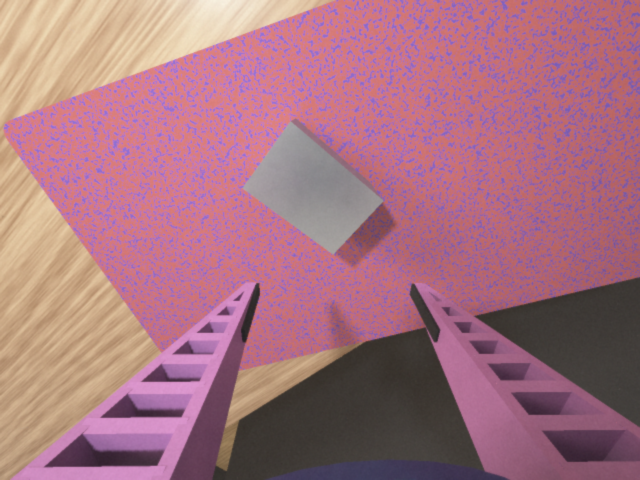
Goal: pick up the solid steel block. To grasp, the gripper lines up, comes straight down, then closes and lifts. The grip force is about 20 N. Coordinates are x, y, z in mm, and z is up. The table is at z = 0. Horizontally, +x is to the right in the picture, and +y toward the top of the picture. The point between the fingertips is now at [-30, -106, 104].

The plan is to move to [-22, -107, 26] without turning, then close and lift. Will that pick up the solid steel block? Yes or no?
No
